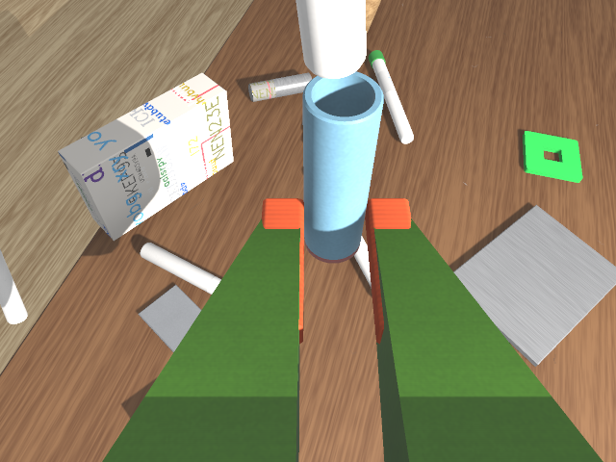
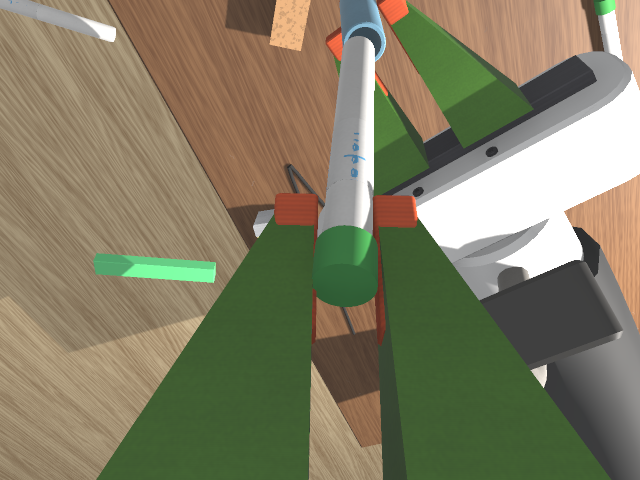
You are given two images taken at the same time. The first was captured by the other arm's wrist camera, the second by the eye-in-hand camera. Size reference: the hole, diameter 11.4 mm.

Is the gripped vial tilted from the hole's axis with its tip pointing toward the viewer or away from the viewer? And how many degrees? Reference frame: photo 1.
1.6° away
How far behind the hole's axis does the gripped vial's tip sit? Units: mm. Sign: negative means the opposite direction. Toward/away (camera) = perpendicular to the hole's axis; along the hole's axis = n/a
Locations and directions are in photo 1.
1
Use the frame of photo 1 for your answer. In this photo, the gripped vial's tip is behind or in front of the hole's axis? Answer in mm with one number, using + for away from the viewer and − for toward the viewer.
1
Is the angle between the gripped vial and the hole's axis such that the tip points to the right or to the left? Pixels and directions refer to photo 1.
right
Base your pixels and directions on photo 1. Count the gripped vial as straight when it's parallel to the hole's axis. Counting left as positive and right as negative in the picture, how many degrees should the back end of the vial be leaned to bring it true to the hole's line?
-5.9°
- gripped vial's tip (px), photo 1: (335, 60)
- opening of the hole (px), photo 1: (343, 94)
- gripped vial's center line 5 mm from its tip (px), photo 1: (333, 34)
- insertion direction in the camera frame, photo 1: [0.00, 0.56, 0.83]
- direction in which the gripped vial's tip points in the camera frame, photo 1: [0.10, 0.54, 0.83]
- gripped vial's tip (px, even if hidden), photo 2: (358, 50)
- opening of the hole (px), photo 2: (364, 44)
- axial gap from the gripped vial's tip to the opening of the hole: 6 mm
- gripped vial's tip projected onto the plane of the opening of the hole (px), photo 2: (357, 43)
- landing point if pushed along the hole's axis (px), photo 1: (333, 88)
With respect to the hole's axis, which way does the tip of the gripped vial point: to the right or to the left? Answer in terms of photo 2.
right
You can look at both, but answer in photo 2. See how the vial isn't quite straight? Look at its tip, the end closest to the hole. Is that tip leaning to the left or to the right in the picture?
Right
